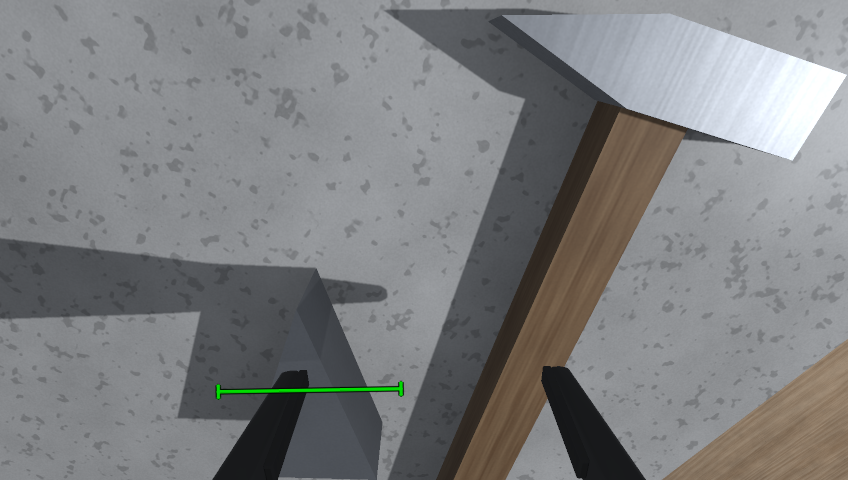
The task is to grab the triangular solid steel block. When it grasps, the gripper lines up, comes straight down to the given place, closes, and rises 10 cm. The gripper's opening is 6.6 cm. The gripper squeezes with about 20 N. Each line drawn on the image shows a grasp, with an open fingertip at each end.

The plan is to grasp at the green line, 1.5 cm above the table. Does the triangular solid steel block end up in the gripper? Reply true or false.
true
